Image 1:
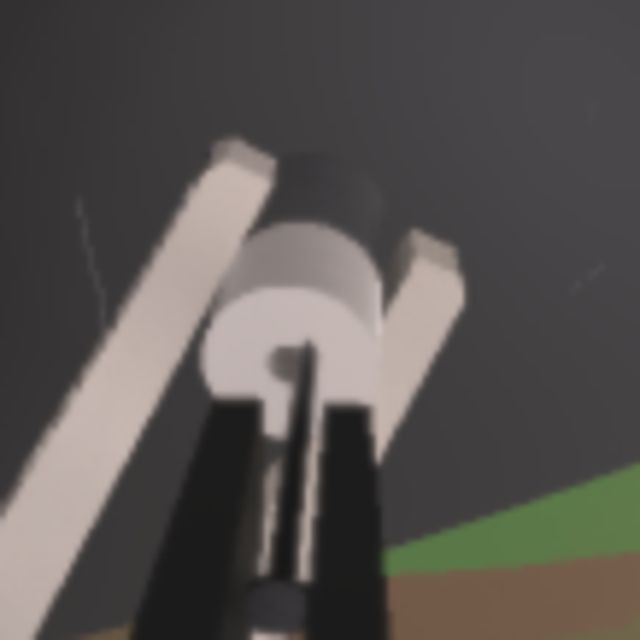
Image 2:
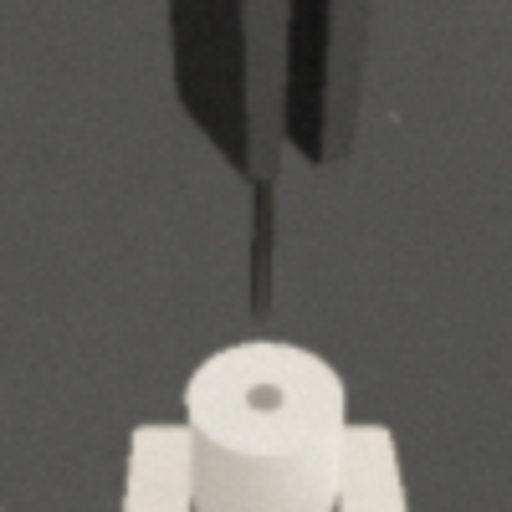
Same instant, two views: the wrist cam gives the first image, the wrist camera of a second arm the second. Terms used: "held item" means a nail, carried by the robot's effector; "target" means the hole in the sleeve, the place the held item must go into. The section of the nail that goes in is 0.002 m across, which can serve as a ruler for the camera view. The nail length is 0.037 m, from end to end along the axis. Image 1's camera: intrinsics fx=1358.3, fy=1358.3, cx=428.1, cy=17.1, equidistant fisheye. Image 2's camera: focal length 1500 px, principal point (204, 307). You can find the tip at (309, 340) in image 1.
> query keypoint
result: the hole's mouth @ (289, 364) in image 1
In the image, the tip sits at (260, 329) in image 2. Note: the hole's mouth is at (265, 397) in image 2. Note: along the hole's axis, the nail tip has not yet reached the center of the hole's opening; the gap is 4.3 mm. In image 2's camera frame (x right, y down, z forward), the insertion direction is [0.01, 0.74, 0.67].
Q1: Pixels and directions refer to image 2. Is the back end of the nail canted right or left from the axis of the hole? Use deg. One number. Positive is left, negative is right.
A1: 0

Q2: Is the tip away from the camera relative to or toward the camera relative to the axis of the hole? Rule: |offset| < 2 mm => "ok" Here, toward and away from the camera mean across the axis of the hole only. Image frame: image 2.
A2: away
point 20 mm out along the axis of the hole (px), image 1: (267, 494)
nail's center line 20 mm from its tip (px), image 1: (294, 465)
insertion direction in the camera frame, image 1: [-0.01, -0.27, 0.96]
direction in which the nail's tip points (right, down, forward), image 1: [-0.03, -0.23, 0.97]
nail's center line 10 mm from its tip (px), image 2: (262, 251)
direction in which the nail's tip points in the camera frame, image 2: [0.01, 0.77, 0.64]
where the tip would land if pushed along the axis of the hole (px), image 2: (260, 360)
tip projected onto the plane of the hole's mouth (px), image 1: (313, 316)

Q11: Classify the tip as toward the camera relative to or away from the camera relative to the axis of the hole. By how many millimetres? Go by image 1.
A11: toward, 5.2 mm
